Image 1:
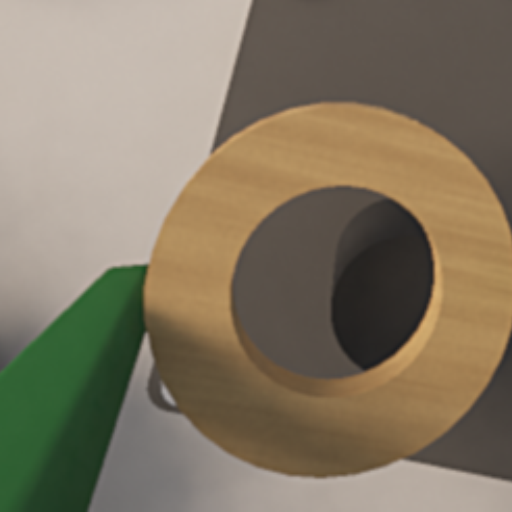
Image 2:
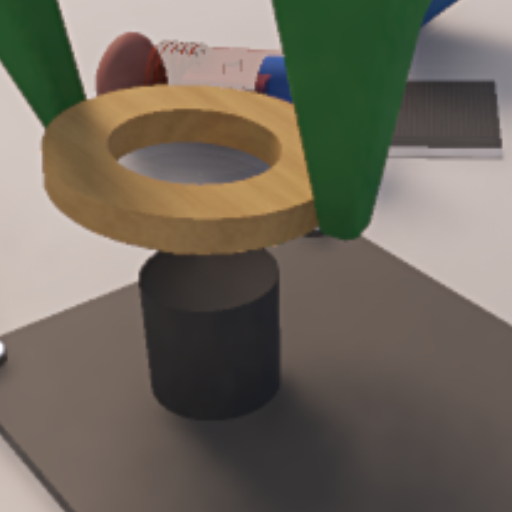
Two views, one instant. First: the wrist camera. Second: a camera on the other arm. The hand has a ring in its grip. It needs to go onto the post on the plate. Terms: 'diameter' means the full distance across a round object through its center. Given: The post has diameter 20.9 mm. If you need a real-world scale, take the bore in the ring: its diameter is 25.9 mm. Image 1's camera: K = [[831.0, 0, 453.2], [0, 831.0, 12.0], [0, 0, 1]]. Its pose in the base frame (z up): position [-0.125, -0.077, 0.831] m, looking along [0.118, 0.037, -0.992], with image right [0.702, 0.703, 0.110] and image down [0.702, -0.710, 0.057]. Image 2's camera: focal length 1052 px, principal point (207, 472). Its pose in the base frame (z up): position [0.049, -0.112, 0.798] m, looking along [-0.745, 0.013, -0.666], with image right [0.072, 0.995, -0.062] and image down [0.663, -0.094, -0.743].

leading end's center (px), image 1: (336, 278)
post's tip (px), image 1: (405, 308)
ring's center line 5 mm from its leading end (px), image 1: (338, 290)
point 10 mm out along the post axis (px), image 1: (409, 340)
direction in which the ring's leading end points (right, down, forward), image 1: [-0.19, 0.02, 0.98]
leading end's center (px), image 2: (193, 179)
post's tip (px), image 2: (208, 272)
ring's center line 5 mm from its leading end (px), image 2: (195, 147)
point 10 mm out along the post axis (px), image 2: (204, 210)
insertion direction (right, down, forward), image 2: [0.06, 0.74, 0.67]
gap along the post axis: 9 mm
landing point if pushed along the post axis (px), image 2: (197, 231)
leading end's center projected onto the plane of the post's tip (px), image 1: (338, 254)

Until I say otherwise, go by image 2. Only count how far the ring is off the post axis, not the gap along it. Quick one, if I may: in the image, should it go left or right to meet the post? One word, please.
right

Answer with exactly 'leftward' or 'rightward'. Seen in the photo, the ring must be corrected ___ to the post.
rightward

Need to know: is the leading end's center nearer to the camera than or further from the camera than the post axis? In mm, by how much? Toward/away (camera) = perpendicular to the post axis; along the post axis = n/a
12 mm further

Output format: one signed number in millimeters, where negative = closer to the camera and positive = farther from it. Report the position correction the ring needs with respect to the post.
-12

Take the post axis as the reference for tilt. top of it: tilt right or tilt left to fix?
left

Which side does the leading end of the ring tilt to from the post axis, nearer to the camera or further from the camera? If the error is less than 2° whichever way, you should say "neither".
neither
